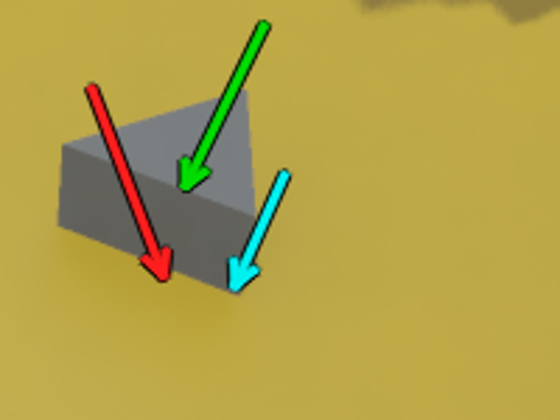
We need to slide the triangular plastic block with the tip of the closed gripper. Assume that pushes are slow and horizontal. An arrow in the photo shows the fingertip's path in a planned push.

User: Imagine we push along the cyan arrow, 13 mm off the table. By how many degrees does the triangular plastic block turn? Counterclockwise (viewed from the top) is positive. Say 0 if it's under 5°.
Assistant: -20
